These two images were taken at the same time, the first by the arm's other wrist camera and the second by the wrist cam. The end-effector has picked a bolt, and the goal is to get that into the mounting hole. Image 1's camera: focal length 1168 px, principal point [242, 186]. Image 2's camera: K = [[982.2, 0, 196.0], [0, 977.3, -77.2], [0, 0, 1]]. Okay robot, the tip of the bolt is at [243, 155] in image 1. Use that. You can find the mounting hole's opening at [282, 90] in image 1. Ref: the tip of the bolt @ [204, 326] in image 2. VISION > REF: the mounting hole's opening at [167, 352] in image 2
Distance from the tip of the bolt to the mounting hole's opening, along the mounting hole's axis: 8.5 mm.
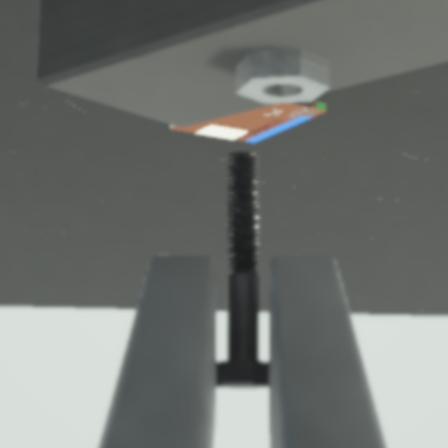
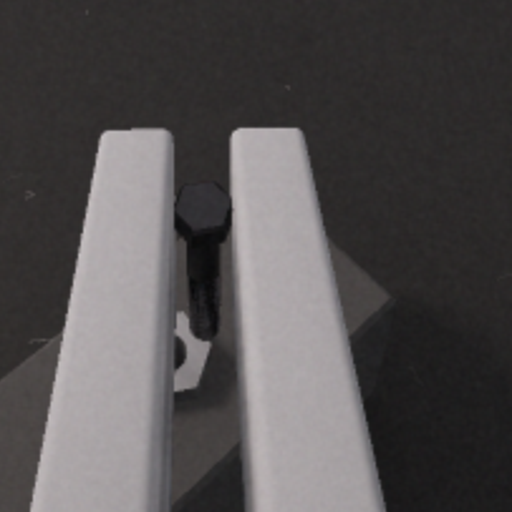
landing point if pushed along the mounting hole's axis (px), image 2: [204, 355]
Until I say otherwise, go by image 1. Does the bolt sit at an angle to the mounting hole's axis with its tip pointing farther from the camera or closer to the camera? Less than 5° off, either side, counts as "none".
none
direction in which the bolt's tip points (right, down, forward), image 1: [0.00, -0.97, 0.23]
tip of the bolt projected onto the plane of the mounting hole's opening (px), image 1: [243, 89]
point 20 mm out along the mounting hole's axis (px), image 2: [162, 278]
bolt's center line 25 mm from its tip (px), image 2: [203, 221]
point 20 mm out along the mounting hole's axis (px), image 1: [283, 247]
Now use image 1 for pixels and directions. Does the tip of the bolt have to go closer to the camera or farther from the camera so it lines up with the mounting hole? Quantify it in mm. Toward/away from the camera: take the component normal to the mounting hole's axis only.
farther, 1 mm
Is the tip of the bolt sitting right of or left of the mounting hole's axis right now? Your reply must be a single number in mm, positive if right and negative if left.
-5
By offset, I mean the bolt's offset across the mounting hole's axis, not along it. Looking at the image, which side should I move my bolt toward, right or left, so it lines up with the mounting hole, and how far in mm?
Right, 5 mm
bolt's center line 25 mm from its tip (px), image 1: [242, 359]
